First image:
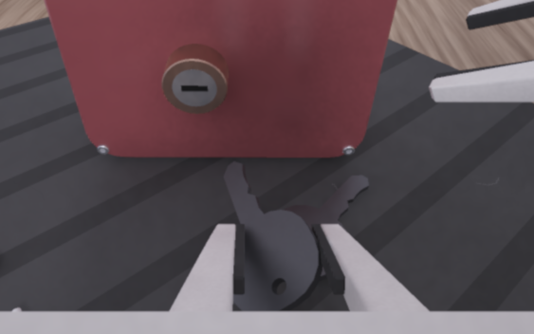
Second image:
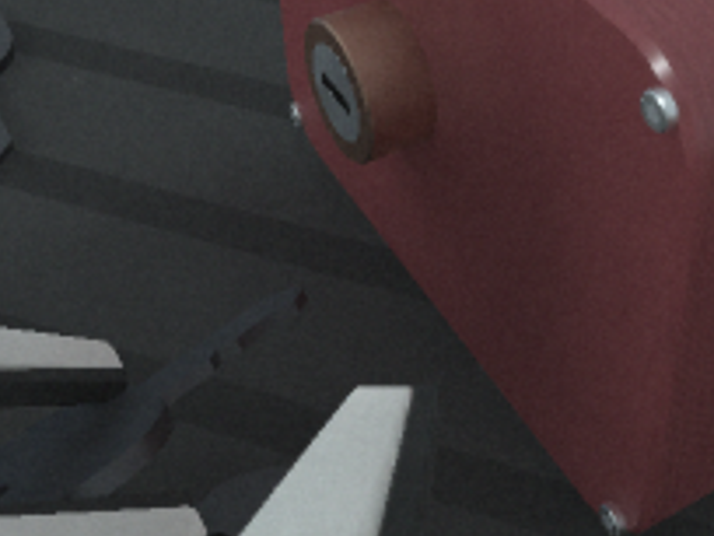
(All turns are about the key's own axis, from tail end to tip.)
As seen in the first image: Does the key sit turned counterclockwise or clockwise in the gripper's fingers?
Counterclockwise
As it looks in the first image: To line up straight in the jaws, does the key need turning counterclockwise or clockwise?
Clockwise
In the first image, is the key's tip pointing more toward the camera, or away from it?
Away
